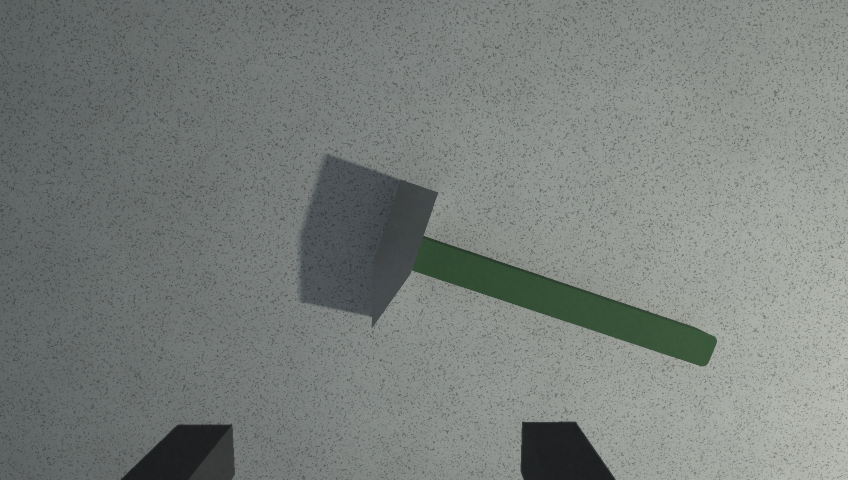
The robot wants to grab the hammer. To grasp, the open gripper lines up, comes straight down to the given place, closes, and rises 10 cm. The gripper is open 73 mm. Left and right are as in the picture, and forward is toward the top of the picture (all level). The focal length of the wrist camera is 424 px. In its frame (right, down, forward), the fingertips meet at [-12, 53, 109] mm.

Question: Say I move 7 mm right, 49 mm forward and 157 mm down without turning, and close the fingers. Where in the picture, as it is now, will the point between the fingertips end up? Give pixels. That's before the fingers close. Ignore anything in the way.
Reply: [412, 217]

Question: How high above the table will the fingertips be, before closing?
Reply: 14 mm

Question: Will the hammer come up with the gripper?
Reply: Yes.
